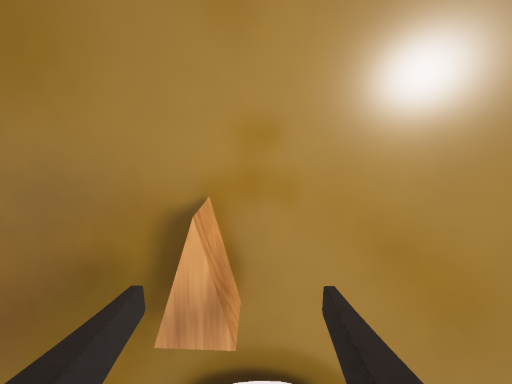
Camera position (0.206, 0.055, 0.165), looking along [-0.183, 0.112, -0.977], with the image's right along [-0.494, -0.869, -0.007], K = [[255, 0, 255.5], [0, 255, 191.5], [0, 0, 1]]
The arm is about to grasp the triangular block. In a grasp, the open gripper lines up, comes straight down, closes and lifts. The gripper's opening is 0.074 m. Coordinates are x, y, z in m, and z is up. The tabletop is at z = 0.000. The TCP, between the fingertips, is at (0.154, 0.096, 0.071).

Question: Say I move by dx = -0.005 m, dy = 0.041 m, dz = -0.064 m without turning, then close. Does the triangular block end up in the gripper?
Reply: Yes.

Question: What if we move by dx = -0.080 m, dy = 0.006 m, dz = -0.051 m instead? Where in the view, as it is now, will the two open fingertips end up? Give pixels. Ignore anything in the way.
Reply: (238, 347) and (348, 347)

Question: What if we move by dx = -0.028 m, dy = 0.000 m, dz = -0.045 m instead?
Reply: (203, 288) and (325, 288)

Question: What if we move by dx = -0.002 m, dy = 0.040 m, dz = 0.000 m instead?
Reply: (71, 340) and (241, 341)

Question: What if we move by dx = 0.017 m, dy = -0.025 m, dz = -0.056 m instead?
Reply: (201, 200) and (323, 200)

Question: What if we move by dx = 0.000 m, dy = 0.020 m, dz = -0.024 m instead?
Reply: (132, 286) and (276, 286)

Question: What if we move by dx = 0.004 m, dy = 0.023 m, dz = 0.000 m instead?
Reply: (94, 314) and (269, 315)

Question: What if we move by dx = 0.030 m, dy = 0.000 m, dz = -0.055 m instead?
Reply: (154, 202) and (277, 202)

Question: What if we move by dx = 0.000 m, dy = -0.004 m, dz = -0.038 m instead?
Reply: (180, 252) and (312, 252)
